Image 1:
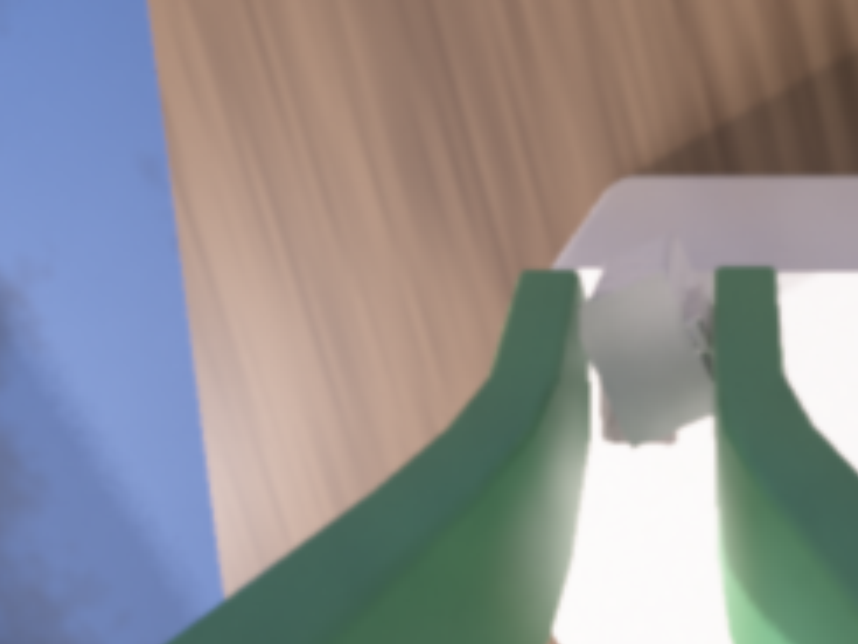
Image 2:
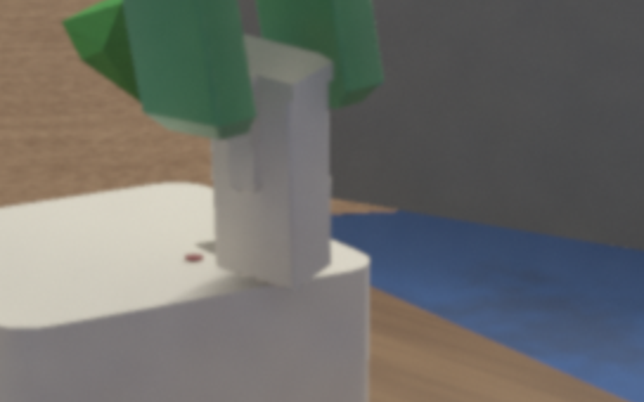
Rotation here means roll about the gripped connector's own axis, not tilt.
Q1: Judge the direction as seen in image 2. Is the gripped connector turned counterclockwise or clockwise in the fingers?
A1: counterclockwise
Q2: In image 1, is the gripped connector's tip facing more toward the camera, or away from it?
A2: away
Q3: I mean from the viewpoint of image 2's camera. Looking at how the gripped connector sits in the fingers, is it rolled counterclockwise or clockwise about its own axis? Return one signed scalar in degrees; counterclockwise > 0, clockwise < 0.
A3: +23
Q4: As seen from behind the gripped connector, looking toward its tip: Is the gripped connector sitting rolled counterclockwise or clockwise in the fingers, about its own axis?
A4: counterclockwise
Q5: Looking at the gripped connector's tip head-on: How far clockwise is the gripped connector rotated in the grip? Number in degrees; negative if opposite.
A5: +23
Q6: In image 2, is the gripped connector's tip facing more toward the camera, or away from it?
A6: away
